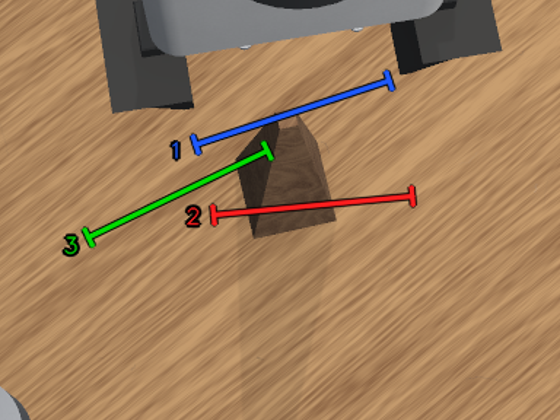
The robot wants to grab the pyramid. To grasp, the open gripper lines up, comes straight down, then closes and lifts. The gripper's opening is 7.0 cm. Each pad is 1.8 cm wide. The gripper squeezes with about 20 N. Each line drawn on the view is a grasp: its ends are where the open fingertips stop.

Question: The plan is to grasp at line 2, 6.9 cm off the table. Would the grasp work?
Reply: No.
